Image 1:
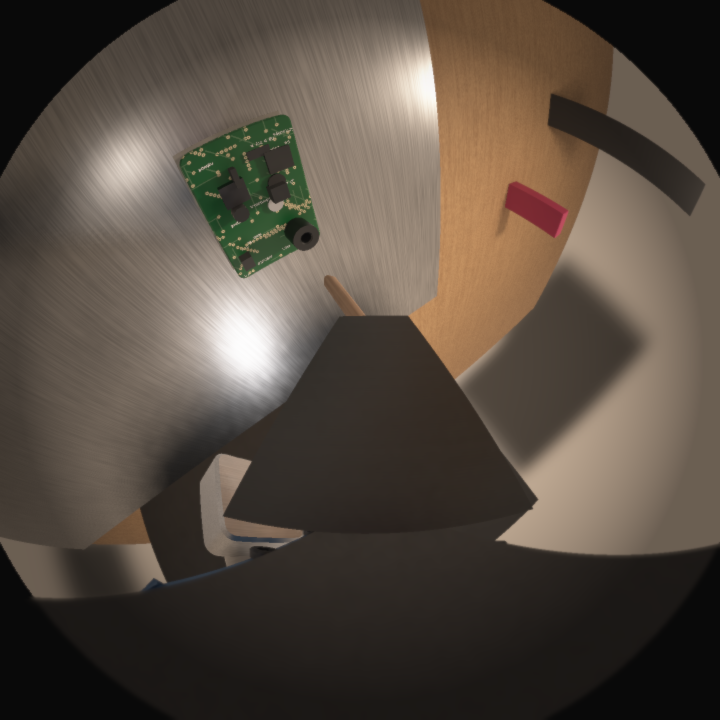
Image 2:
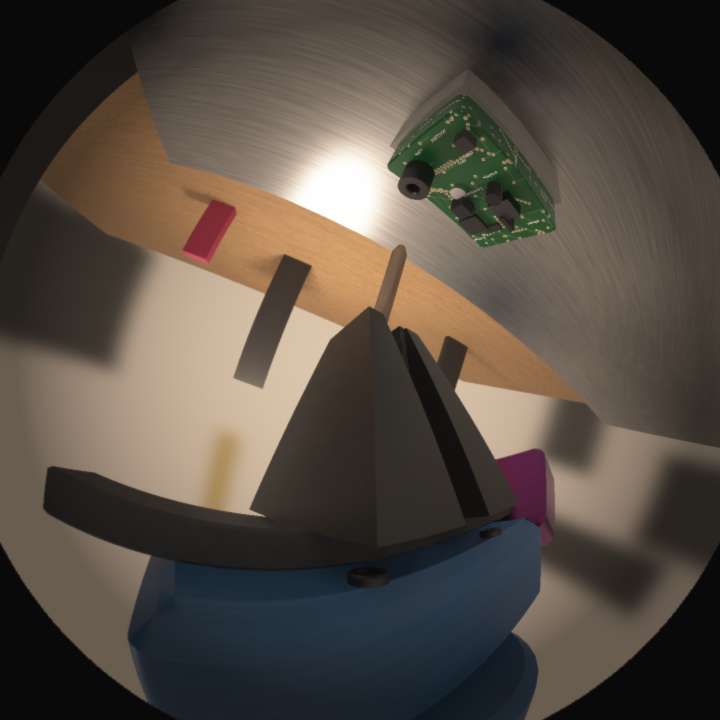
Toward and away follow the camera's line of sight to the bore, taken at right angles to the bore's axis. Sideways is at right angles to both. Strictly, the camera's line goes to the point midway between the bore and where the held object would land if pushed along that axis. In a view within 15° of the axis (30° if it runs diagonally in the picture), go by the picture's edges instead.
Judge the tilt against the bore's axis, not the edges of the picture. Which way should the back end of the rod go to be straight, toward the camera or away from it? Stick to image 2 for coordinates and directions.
Away from the camera, by 4°.
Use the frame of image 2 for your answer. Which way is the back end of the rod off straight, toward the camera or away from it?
Toward the camera, by 4°.
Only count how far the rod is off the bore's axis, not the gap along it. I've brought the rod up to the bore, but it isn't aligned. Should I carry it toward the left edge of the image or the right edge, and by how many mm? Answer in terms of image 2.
The left edge, 3.5 mm
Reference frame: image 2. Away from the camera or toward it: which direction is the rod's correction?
Away from the camera.
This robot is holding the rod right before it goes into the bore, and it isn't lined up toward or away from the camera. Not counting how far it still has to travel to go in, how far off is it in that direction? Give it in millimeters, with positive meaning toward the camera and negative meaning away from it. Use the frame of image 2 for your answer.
+5.5 mm
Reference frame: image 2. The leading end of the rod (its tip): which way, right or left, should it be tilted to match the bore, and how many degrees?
Right, 3°
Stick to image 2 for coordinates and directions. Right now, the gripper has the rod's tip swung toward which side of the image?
Left
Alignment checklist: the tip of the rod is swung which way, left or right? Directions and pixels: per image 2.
left
